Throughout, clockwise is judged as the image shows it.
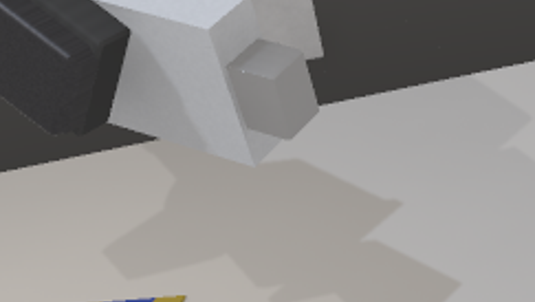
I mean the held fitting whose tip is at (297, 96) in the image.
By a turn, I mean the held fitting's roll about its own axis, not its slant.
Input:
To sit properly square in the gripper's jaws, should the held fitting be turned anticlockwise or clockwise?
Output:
clockwise
